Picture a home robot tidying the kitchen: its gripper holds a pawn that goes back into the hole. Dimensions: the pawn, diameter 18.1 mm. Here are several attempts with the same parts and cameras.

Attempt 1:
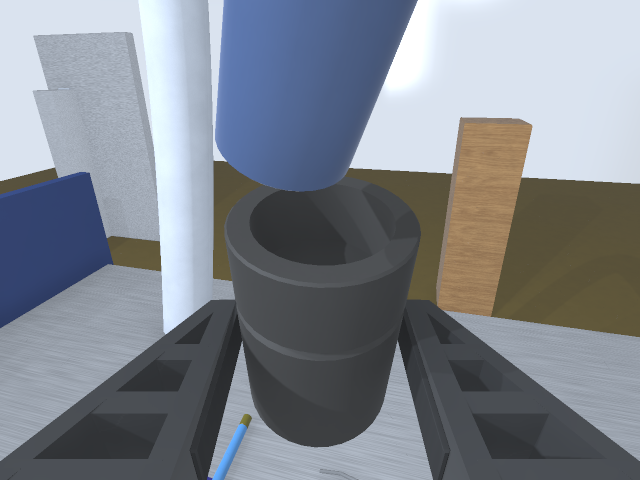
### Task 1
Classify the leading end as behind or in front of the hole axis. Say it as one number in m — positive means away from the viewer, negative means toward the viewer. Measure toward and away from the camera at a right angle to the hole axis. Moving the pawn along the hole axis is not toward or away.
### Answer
-0.002
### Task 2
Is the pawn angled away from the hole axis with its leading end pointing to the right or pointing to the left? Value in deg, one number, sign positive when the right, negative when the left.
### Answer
-14
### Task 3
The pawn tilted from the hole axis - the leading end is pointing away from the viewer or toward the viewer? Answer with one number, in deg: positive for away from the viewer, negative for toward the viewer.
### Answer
12
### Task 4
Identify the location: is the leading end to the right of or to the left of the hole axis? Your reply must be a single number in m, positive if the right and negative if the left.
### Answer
-0.005

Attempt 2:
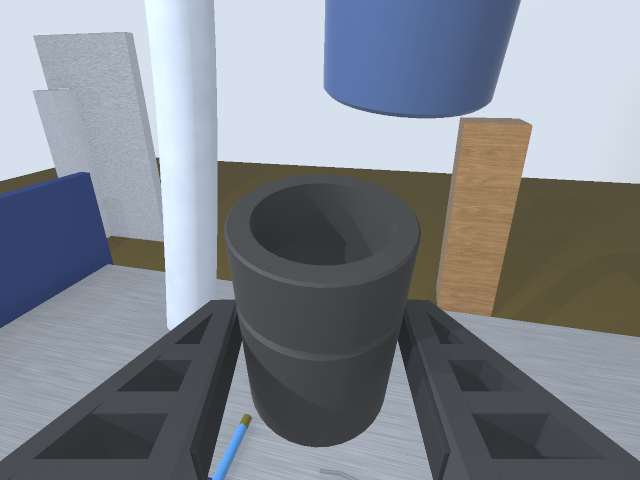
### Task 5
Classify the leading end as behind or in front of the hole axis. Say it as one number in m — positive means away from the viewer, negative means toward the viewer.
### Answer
-0.006
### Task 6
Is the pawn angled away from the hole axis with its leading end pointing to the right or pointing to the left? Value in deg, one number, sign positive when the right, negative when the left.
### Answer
0
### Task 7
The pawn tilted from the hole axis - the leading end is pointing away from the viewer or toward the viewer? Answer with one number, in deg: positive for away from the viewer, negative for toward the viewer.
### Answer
0
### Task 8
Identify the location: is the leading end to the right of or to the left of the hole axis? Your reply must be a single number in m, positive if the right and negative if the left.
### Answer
0.009

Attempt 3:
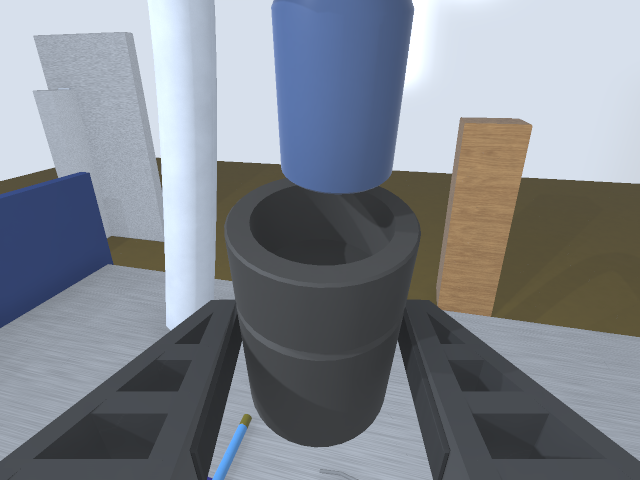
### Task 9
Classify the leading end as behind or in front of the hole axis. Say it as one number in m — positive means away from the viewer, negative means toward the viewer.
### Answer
0.007
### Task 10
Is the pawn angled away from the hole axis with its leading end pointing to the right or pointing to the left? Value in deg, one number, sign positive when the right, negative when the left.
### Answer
1
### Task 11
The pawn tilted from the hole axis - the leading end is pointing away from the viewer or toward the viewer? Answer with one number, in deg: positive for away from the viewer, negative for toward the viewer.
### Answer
0
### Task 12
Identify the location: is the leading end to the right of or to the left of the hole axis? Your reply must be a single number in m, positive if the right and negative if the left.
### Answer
0.002

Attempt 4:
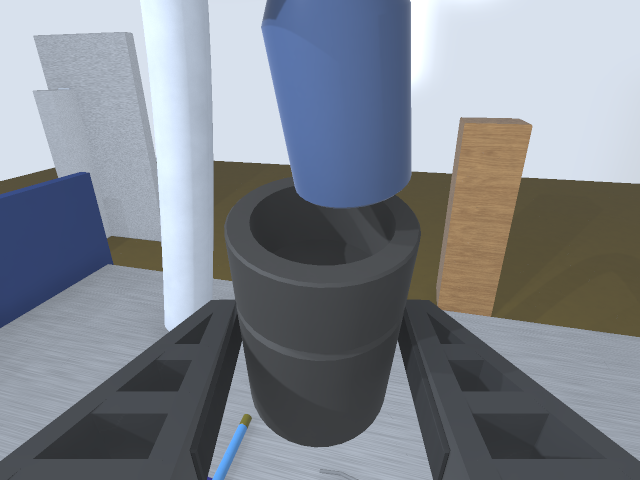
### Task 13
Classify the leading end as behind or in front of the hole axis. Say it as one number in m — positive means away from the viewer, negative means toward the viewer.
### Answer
0.003
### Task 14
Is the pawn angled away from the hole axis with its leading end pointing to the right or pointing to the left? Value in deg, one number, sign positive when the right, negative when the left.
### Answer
10
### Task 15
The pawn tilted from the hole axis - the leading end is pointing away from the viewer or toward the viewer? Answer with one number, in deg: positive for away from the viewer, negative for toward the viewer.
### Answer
0
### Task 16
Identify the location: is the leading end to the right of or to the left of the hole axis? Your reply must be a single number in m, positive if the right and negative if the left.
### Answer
0.004

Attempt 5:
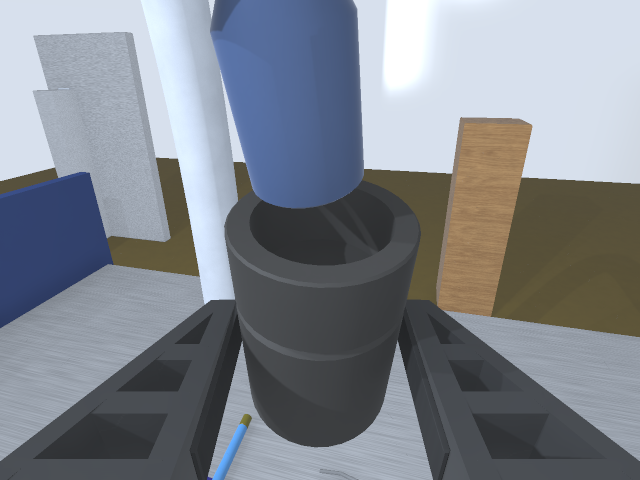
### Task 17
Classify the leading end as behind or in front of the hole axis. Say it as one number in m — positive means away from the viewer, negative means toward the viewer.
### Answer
0.005
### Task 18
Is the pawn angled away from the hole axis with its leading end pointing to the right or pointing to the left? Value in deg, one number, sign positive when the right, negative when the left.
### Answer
8
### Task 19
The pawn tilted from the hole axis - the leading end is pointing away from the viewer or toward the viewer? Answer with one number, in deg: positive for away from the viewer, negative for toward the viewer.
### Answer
4
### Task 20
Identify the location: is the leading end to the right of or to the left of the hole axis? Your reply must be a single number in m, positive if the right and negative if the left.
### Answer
-0.002

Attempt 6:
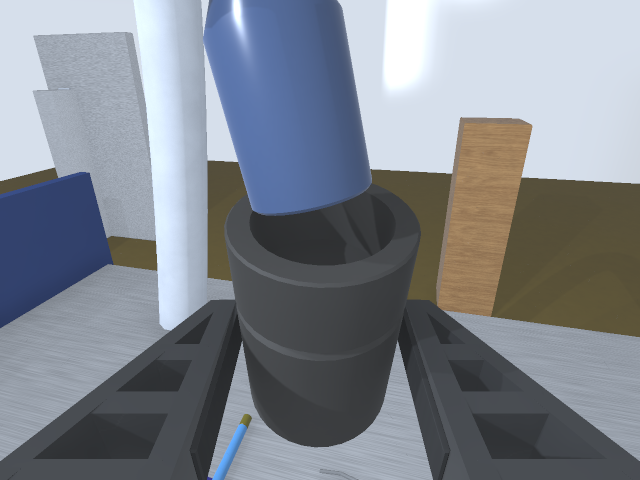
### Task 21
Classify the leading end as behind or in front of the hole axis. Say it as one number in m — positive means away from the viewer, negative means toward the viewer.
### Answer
-0.001
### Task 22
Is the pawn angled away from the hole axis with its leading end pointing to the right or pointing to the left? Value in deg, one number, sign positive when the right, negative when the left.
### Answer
14
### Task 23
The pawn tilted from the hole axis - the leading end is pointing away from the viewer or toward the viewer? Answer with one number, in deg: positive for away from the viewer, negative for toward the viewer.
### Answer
-17
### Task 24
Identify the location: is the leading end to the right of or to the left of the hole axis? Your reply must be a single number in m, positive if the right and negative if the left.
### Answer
-0.002
